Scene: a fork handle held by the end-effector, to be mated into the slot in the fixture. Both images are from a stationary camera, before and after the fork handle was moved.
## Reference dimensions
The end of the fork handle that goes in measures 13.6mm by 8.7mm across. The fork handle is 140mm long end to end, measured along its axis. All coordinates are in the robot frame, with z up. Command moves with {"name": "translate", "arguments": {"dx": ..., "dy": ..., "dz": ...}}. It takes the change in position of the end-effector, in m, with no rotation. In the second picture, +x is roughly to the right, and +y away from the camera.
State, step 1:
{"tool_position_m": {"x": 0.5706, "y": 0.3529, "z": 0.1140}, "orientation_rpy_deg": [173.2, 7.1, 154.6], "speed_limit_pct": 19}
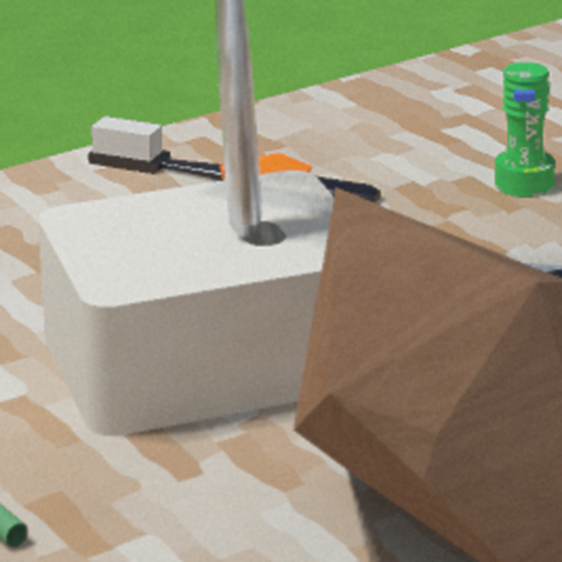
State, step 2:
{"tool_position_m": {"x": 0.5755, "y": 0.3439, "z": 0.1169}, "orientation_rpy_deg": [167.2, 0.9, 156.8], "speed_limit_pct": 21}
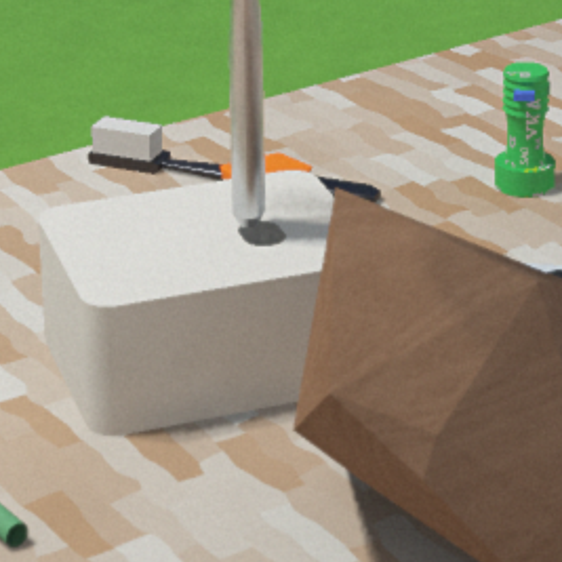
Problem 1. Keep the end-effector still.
{"name": "translate", "arguments": {"dx": 0.0000, "dy": 0.0000, "dz": 0.0000}}
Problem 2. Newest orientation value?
[167.2, 0.9, 156.8]
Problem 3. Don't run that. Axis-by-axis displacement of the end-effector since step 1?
{"x": 0.0049, "y": -0.0090, "z": 0.0029}
